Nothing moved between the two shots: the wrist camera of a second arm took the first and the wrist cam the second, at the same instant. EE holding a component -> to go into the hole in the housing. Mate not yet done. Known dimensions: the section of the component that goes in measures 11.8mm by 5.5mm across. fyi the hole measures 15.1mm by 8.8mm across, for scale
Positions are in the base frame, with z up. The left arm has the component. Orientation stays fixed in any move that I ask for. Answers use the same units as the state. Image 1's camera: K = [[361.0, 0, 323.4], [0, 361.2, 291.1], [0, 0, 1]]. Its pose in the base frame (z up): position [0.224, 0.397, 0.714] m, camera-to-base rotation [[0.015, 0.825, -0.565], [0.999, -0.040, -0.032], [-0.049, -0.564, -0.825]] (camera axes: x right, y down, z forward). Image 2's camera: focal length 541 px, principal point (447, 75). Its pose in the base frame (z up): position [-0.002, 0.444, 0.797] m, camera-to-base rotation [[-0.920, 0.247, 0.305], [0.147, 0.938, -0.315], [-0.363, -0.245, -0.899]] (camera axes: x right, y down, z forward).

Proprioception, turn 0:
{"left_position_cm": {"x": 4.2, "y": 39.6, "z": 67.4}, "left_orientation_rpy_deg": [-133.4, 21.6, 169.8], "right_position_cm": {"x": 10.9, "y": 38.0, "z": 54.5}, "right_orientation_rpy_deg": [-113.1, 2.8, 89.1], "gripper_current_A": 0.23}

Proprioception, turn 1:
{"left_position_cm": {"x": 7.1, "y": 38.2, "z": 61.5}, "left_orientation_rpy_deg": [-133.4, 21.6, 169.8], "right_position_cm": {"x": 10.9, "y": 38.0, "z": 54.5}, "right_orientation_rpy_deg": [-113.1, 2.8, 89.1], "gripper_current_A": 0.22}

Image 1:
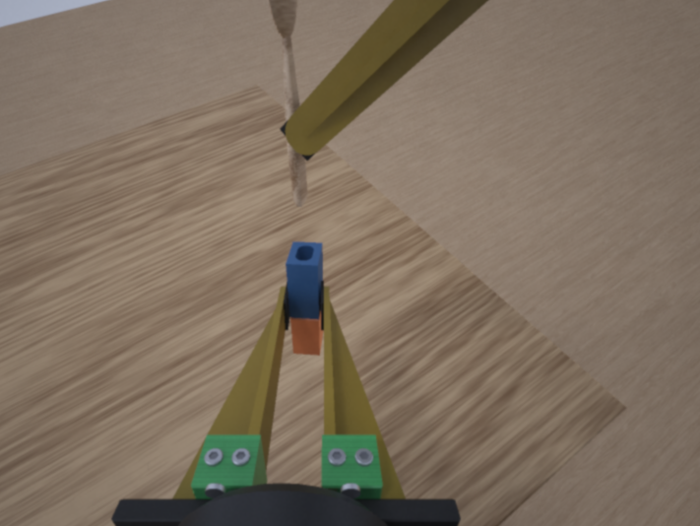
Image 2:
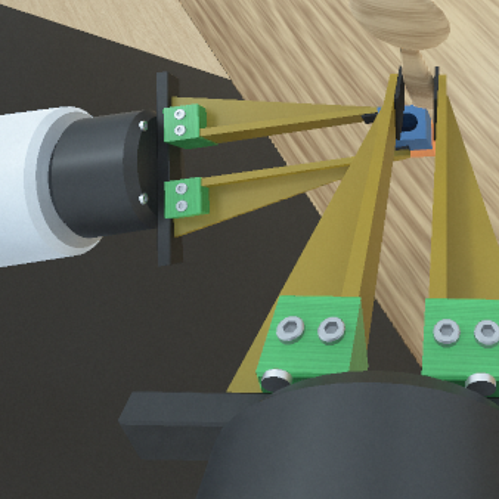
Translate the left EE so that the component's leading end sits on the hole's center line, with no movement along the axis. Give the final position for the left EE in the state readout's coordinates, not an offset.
{"x": 8.4, "y": 38.4, "z": 61.9}
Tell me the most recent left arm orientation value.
[-133.4, 21.6, 169.8]
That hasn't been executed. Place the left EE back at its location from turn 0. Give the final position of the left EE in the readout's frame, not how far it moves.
{"x": 4.2, "y": 39.6, "z": 67.4}
